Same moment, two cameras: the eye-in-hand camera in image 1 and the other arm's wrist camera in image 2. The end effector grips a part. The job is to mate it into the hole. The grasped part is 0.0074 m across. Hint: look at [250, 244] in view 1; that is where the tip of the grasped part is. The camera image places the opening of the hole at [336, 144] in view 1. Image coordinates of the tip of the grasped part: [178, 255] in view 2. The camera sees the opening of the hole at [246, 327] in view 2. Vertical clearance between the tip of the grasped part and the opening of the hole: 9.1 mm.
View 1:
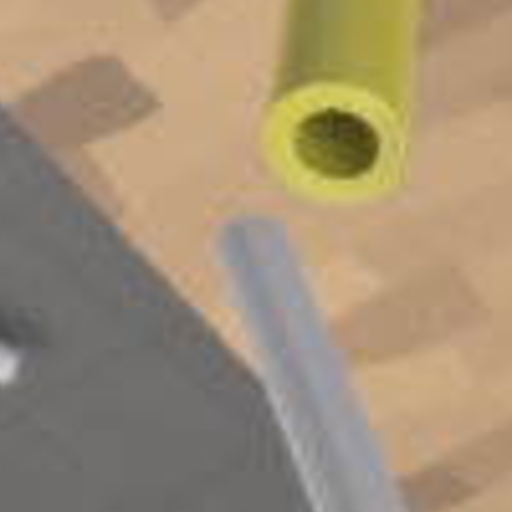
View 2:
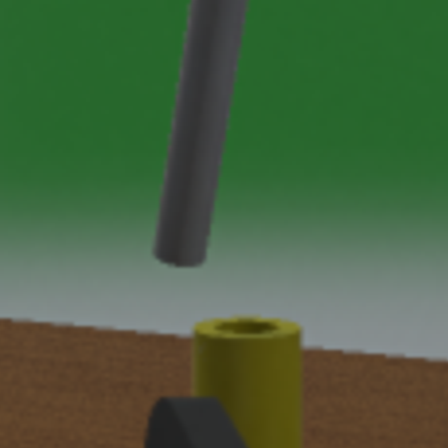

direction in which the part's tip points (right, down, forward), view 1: [-0.40, -0.65, 0.65]
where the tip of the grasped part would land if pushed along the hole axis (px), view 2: [179, 320]
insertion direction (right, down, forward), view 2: [0.03, 0.99, 0.12]
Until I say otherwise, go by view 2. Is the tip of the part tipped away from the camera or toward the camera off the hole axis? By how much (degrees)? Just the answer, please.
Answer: away, 17°
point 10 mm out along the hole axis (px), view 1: [330, 203]
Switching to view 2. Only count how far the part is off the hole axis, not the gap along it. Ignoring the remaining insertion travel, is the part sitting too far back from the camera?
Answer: Yes.
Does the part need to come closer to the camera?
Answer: Yes.
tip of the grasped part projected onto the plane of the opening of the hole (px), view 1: [258, 190]
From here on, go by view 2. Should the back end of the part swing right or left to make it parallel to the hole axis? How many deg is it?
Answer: left, 9°
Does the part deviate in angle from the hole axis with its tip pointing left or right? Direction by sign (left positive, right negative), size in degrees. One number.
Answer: 9
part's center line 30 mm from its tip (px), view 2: [211, 50]
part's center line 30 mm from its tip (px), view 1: [329, 436]
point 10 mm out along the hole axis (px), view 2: [246, 253]
